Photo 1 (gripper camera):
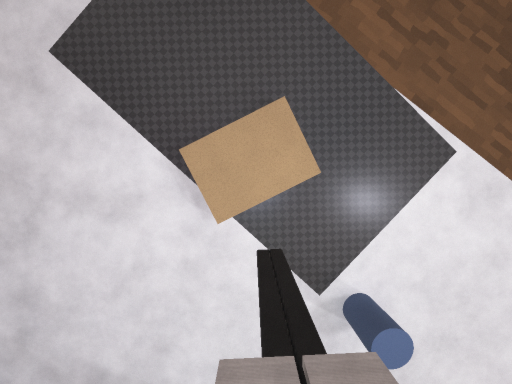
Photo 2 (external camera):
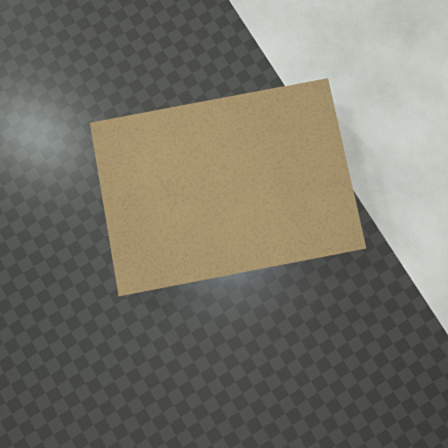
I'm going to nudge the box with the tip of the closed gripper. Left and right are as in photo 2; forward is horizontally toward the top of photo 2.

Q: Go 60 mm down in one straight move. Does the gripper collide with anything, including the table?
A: No.
